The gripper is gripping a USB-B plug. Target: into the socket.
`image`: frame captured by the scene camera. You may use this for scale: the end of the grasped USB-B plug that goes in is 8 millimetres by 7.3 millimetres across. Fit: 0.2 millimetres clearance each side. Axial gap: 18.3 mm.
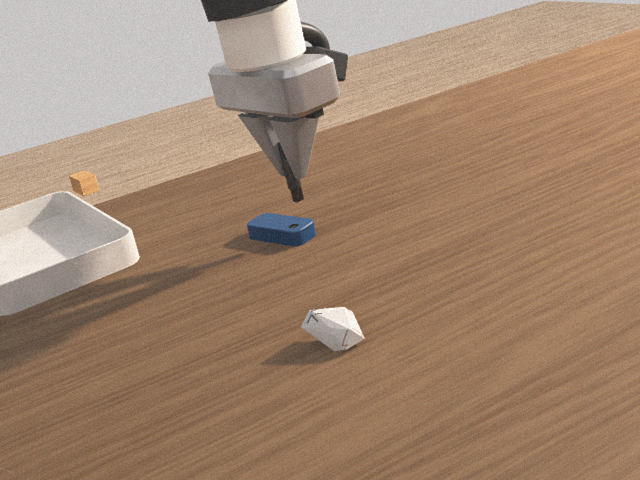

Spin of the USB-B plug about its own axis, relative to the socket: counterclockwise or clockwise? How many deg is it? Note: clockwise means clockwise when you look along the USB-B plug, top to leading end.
Hard to tell from this view: probably between 30.0° clockwise and 19.0° counterclockwise. I'd look again from closer, or from another side.
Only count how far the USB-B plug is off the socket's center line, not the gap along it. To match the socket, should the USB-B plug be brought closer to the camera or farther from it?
Closer
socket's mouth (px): (293, 226)
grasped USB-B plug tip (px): (297, 200)
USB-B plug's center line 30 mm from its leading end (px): (290, 167)
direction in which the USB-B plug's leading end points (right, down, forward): [0.20, 0.90, 0.39]
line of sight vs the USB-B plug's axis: 69.1°
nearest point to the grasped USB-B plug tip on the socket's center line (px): (289, 206)
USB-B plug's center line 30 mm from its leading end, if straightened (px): (291, 167)
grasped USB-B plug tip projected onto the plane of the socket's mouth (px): (301, 220)
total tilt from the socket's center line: 1.8°
